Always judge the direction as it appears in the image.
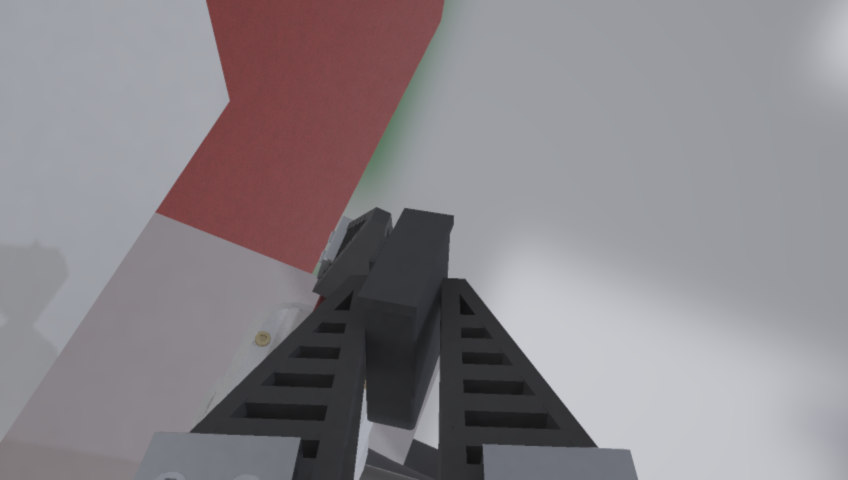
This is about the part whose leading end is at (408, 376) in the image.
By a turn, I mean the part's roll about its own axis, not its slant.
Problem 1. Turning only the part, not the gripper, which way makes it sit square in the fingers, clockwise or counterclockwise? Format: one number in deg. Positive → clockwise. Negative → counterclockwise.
-13
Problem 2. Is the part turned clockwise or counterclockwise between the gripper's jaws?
clockwise
